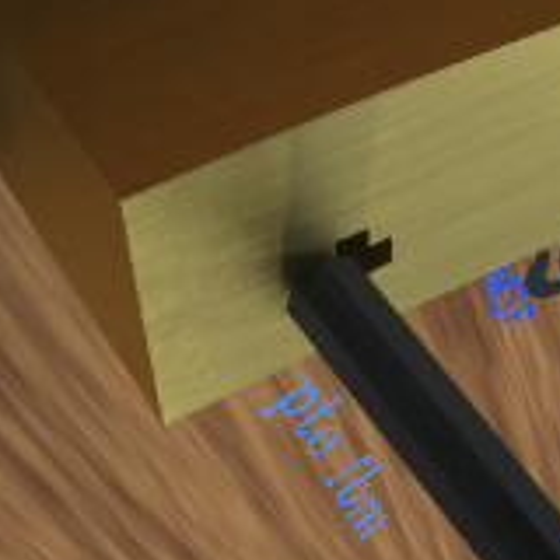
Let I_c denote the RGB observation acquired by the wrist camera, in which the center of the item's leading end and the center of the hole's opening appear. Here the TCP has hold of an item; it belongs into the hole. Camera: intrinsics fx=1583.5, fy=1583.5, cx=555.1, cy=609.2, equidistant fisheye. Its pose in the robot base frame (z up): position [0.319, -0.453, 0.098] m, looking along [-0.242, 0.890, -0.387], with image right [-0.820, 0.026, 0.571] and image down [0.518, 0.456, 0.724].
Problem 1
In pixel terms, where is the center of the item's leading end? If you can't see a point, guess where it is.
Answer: (322,287)
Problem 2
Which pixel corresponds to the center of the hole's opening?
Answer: (353,266)
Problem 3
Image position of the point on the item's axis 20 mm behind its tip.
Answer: (453,452)
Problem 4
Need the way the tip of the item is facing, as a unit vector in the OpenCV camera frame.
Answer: [-0.59, -0.75, 0.28]
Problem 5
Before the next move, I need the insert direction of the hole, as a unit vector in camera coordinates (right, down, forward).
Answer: [-0.57, -0.72, 0.39]
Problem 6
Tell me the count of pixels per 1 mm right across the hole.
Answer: 11.4
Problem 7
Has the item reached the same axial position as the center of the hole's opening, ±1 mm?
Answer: Yes
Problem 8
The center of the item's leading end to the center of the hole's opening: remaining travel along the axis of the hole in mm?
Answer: 1 mm
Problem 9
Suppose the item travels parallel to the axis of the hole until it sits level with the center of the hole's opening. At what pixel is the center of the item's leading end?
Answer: (319,283)
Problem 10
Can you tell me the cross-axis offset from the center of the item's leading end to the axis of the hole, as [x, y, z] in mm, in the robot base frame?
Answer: [-3.4, 0.2, 0.0]
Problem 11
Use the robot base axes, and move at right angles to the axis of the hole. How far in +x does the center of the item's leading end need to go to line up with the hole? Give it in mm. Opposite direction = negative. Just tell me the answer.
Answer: -3
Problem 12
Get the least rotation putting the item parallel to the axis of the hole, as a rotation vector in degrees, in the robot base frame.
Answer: [6, 2, 0]
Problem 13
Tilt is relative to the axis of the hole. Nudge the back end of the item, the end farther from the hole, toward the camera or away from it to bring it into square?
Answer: Toward the camera
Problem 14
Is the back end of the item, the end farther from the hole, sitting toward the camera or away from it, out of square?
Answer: Away from it
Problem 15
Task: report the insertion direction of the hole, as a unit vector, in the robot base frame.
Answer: [0.00, 0.00, -1.00]
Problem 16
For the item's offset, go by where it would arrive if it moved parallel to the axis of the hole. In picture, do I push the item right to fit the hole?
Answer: Yes
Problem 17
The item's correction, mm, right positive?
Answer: 3 mm
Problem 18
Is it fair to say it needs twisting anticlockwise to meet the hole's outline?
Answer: Yes
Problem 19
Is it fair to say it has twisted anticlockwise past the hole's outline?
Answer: No
